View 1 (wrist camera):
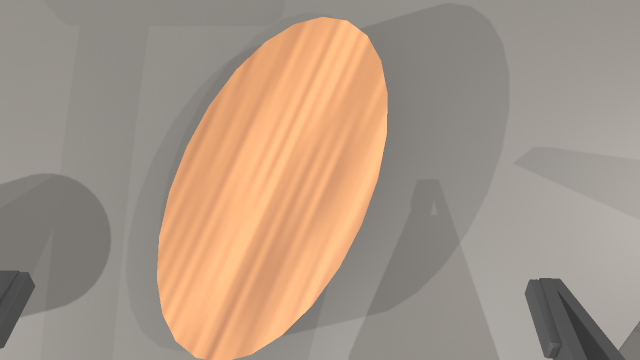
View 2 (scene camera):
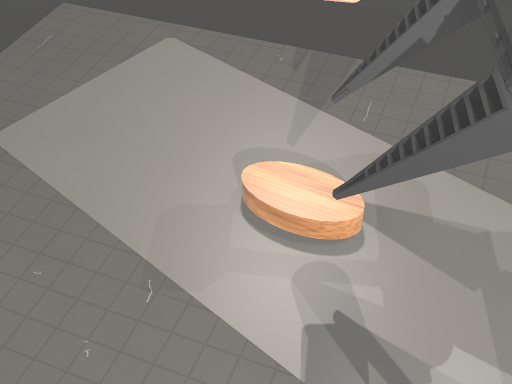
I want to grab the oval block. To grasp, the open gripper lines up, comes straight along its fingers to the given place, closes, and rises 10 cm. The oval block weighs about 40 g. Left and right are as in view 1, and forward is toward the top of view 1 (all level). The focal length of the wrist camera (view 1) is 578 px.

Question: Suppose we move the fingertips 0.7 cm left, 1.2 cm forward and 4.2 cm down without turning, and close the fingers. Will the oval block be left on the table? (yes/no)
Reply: no
